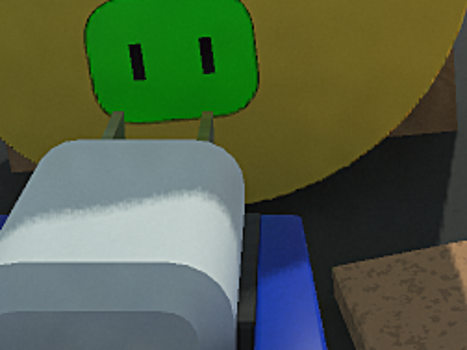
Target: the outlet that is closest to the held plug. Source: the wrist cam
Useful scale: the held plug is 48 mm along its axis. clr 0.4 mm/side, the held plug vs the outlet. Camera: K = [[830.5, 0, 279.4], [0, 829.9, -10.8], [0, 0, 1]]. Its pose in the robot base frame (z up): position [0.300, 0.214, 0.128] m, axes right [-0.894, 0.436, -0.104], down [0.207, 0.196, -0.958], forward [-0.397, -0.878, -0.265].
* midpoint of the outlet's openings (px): (172, 58)
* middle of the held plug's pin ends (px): (164, 130)
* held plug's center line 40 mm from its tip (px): (110, 314)
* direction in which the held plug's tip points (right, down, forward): [0.00, -0.29, 0.96]
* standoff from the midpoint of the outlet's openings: 31.6 mm
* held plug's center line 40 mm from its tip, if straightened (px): (109, 306)
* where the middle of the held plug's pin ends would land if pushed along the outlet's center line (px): (188, 54)
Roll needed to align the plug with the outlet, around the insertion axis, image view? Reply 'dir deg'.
ccw 6
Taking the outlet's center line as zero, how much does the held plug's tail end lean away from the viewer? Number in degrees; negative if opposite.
1
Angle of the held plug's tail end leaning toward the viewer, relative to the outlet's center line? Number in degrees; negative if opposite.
-1
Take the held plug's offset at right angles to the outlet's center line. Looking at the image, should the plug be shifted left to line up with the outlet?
Yes
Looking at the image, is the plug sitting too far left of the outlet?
No
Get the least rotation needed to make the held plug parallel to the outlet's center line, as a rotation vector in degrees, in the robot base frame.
[1, -1, 0]
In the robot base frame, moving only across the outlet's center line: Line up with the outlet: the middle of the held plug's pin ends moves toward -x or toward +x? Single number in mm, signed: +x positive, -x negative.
2.7
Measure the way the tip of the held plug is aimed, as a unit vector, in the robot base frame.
[-0.44, -0.90, 0.02]
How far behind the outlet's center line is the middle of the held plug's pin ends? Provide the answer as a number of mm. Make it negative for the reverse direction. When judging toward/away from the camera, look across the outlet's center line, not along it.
-1.7
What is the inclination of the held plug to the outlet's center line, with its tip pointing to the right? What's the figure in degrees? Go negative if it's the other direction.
-1
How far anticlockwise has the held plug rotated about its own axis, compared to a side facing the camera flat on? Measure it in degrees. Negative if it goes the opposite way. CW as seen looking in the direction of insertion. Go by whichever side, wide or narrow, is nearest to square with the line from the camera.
17
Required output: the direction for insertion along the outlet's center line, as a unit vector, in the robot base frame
[-0.44, -0.90, 0.00]
